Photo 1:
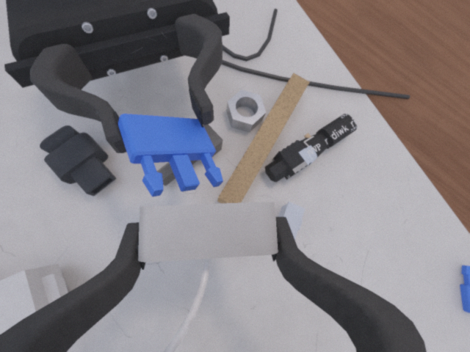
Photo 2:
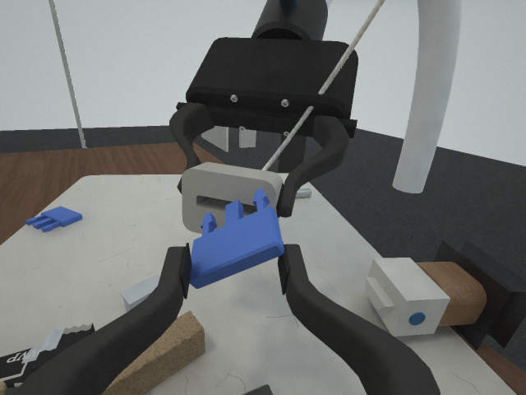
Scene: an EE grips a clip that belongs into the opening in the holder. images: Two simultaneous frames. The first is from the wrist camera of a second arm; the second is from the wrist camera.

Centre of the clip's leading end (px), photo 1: [190, 188]
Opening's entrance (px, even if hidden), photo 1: [206, 205]
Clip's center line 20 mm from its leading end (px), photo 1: [175, 151]
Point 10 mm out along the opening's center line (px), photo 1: [205, 183]
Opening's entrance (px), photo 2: [228, 206]
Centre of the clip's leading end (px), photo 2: [234, 205]
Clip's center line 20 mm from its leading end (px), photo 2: [234, 233]
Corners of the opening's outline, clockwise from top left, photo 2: [196, 194], [262, 207], [261, 218], [196, 205]
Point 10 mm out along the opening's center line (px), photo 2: [220, 213]
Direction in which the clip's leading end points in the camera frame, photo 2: [-0.09, -0.59, 0.80]
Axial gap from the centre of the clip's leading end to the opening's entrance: 7.5 mm
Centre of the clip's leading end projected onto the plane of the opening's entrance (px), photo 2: [239, 200]
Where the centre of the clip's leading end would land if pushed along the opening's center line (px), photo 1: [191, 205]
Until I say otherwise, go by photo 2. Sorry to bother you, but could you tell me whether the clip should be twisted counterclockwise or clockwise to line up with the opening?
Clockwise
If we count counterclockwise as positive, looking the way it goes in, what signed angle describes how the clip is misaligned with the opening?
30°
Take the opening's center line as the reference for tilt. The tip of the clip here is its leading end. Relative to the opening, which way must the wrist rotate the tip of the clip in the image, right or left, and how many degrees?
Right, 19 degrees
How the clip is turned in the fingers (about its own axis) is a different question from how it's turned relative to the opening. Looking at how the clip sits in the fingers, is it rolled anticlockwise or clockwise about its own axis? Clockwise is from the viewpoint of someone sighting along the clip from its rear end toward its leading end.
Anticlockwise
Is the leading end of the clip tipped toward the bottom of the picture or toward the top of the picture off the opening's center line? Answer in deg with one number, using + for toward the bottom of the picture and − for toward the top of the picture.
-18
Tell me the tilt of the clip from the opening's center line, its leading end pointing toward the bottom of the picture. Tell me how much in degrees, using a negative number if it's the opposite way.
-18
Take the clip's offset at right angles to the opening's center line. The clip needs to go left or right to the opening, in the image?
Left
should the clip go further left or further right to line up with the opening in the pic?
further left
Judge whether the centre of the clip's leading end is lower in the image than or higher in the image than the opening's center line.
Higher
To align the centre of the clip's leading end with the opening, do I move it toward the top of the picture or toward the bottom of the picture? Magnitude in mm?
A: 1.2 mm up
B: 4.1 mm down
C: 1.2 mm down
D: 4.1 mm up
B
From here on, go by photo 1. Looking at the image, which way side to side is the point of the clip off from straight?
Right
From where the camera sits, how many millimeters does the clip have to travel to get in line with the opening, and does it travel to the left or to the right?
6.6 mm, to the right
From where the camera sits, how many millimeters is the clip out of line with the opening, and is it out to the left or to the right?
6.6 mm, to the left
